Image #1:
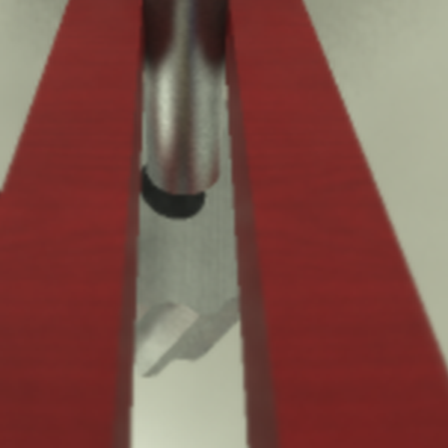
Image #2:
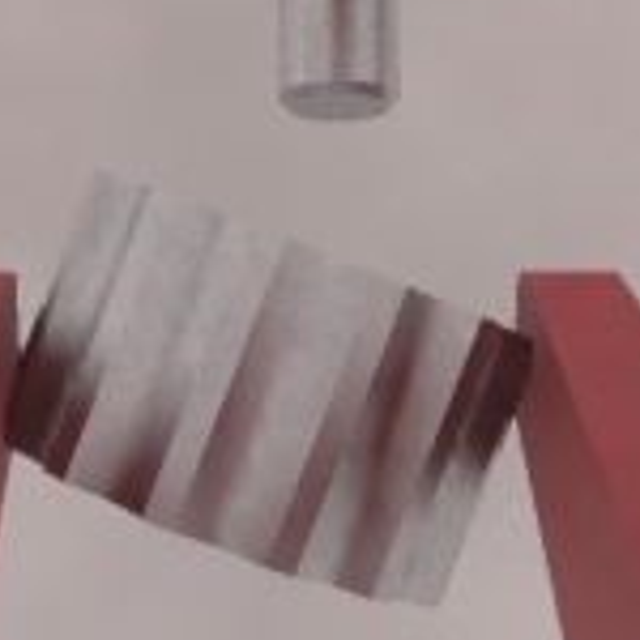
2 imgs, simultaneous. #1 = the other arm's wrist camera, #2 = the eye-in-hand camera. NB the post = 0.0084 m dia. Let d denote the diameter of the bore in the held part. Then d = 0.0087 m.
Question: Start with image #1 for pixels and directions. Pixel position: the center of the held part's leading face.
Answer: (172, 188)

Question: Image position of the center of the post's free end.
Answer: (184, 172)

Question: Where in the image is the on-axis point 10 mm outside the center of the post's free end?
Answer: (183, 229)

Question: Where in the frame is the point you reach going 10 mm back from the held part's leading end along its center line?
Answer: (143, 226)

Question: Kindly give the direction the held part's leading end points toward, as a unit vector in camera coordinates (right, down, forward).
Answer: [0.36, -0.65, -0.67]

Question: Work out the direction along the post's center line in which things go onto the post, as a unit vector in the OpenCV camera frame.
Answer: [0.00, -0.81, -0.58]

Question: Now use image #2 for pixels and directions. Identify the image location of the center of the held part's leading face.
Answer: (317, 257)

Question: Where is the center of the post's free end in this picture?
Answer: (339, 108)

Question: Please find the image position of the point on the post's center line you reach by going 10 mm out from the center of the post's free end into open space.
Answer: (340, 252)

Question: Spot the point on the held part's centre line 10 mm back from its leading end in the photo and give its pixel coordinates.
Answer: (265, 390)

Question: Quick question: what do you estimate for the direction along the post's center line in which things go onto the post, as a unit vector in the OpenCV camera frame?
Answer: [-0.01, -0.98, 0.22]

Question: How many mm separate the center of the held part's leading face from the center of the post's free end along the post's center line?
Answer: 9.1 mm

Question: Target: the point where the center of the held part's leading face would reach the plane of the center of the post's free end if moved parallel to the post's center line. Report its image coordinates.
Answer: (316, 131)

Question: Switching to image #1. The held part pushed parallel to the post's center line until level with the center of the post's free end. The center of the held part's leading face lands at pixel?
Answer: (171, 135)

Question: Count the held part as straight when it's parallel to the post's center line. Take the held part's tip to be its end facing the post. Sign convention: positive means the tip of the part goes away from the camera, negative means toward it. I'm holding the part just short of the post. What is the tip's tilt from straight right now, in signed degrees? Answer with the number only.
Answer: -10.6

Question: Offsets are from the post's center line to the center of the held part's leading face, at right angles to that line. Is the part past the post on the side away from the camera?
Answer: Yes

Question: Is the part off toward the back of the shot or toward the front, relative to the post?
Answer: Toward the back

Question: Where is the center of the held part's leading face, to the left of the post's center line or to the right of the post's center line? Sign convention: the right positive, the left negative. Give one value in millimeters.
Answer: -1.4

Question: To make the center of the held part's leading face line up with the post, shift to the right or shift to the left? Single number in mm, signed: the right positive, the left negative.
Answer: 1.4
